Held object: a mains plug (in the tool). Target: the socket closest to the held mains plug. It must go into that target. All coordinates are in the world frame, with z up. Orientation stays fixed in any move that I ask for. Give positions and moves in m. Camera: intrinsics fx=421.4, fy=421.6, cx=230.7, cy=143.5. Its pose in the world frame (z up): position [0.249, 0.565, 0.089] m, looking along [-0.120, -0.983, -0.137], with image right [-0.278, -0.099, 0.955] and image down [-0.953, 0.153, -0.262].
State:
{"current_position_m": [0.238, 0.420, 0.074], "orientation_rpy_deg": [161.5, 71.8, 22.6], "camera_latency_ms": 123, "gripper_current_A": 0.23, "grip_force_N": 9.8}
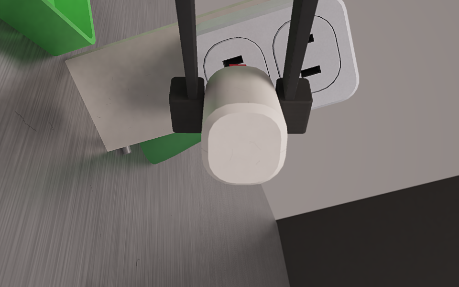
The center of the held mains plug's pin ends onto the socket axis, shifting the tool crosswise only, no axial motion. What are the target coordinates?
[0.238, 0.420, 0.074]
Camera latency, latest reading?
123 ms
